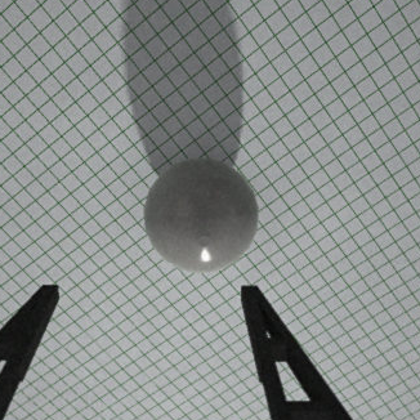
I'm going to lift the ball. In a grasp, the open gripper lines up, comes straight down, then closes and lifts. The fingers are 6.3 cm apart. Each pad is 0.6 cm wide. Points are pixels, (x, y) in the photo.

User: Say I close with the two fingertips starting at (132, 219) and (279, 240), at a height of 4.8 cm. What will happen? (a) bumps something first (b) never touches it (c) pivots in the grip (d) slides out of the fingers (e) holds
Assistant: d
